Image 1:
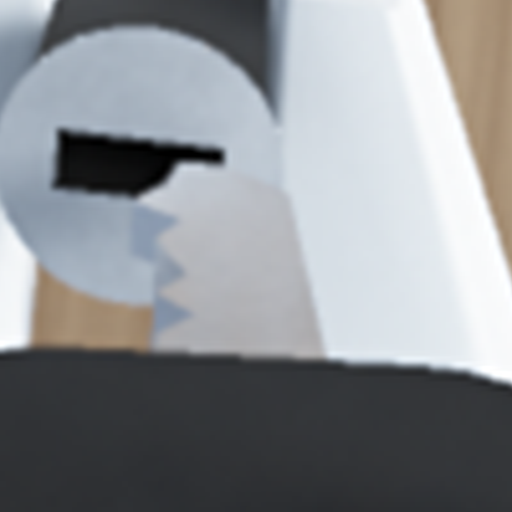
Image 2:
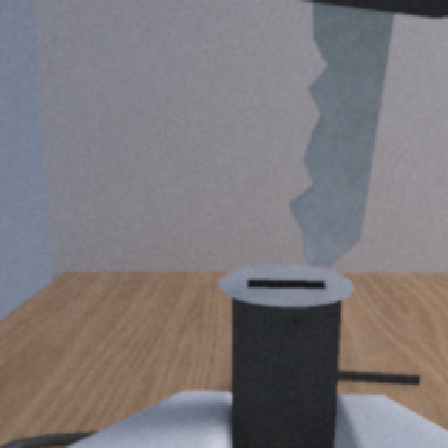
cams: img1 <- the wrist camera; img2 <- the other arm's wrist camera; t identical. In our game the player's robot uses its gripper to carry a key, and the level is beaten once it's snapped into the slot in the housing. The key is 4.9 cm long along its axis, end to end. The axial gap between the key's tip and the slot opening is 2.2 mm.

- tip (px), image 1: [202, 191]
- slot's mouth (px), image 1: [138, 168]
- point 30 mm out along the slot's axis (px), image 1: [95, 436]
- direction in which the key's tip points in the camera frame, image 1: [-0.13, -0.46, 0.88]
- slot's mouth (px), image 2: [286, 284]
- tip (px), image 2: [317, 263]
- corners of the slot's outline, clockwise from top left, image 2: [247, 279], [324, 280], [326, 290], [246, 288]
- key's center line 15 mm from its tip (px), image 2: [339, 102]
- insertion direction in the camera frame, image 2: [-0.03, 0.90, 0.43]
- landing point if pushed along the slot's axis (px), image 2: [317, 285]
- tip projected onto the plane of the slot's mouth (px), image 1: [204, 175]

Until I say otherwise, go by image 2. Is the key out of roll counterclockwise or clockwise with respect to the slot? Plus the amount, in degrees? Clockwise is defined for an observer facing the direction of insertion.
2 degrees counterclockwise

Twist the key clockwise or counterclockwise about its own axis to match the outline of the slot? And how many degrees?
2 degrees clockwise

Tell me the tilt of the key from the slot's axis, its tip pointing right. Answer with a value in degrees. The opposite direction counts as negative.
-5
